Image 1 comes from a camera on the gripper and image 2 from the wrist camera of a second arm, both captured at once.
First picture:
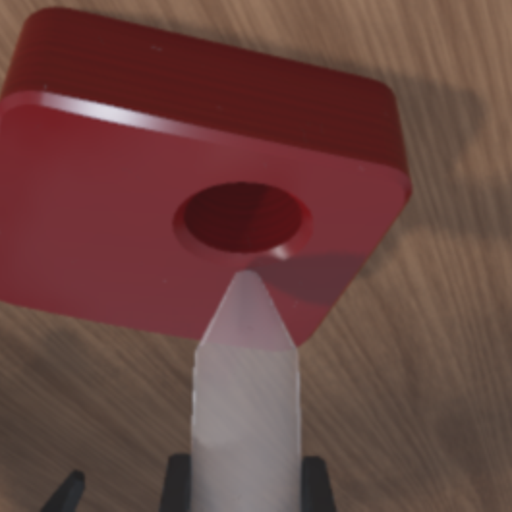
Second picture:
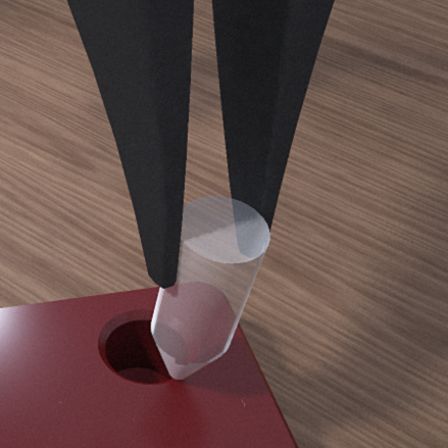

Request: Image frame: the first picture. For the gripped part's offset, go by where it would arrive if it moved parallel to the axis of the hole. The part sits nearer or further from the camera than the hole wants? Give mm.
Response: Further, 11.4 mm.

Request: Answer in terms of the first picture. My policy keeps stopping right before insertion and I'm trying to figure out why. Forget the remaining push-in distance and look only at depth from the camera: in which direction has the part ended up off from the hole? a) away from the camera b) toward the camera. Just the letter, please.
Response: a

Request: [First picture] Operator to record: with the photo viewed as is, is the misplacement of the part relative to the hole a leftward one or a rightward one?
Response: Rightward

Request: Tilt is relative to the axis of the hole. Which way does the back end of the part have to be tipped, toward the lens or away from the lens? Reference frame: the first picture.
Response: Toward the lens
